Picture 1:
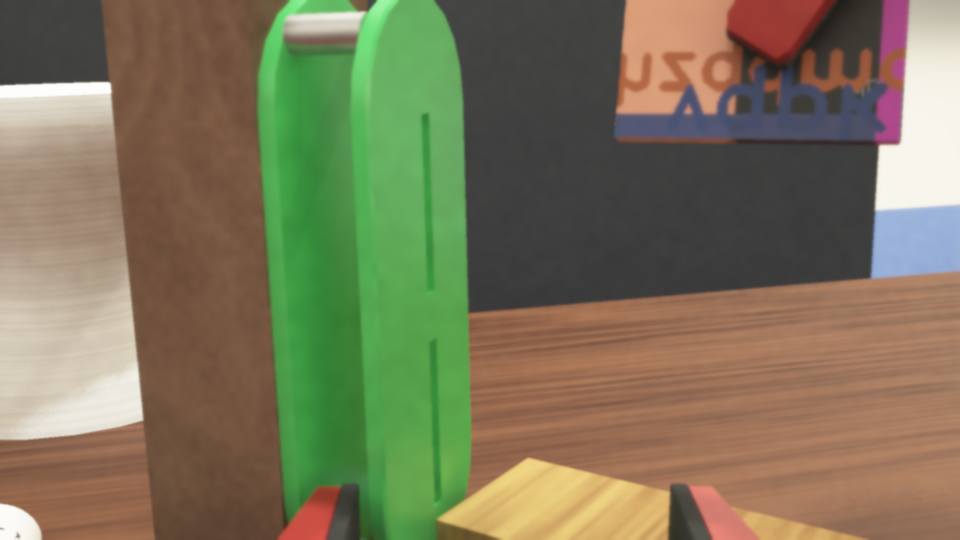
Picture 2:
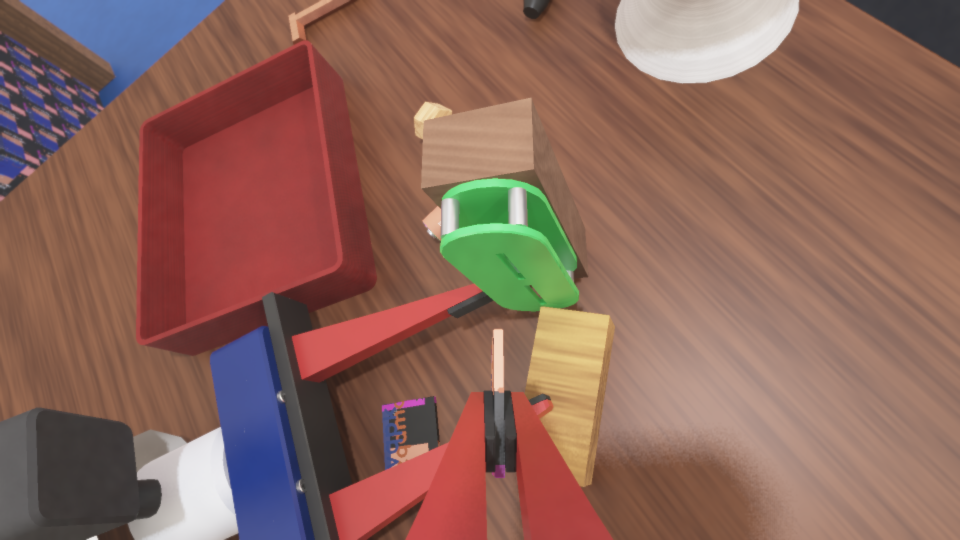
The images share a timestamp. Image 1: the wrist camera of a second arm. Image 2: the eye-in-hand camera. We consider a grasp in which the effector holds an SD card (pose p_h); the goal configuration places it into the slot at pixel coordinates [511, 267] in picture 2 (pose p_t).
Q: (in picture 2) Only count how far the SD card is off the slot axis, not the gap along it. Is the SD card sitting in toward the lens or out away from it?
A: in
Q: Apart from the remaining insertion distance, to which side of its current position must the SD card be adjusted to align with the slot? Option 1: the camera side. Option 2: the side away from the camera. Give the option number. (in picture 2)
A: 2
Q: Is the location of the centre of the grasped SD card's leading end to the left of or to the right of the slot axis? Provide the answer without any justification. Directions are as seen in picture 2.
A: Left
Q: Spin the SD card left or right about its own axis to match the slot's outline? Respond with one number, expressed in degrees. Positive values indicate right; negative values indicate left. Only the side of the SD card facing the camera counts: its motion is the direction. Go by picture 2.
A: -19
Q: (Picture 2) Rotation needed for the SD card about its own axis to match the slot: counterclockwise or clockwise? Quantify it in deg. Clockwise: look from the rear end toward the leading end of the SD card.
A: Counterclockwise, 19°
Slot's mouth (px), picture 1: [428, 204]
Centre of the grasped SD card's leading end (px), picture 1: [624, 43]
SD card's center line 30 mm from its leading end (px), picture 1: [887, 38]
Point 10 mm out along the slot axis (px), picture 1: [498, 207]
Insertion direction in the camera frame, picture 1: [-0.93, -0.06, 0.35]
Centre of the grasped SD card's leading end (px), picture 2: [496, 339]
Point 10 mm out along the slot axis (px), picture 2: [512, 299]
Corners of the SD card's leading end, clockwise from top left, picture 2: [493, 328], [502, 328], [498, 349], [491, 349]
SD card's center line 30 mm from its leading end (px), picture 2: [497, 467]
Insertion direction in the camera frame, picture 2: [0.00, -0.95, 0.33]
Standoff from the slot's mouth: 26 mm
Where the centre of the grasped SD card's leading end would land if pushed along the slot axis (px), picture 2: [495, 242]
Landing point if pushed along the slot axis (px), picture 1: [427, 47]
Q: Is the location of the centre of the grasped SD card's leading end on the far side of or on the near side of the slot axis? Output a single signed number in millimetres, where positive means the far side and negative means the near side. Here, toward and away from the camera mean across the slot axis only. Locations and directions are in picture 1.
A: 0
